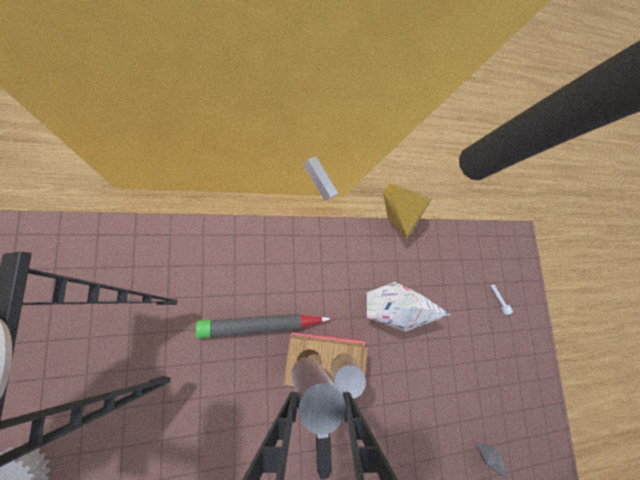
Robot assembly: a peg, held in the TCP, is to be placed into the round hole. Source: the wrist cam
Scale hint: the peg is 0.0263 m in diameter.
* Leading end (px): (306, 373)
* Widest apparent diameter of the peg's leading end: 33 px
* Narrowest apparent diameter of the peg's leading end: 30 px
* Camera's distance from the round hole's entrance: 34.4 cm
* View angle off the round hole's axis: 10°
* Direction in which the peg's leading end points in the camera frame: [-0.14, 0.22, 0.97]
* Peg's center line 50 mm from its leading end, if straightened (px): (303, 388)
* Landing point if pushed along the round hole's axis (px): (309, 361)
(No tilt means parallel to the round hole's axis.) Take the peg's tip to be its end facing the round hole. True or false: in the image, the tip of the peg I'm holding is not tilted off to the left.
False
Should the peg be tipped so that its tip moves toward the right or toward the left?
Its tip should move toward the right.
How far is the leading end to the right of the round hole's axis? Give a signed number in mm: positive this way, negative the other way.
0
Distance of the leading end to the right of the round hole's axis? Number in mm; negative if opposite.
0
